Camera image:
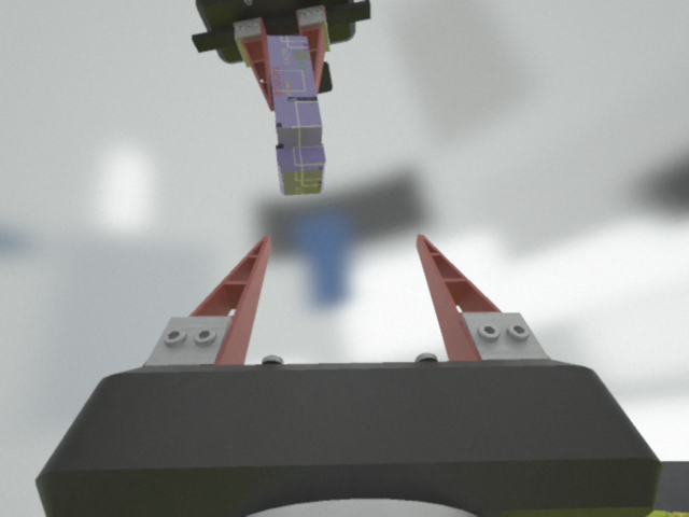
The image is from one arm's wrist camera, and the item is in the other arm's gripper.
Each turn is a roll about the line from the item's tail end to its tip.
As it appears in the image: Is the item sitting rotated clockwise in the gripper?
Yes
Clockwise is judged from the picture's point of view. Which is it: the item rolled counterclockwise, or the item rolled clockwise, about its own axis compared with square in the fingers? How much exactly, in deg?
Clockwise, 12°
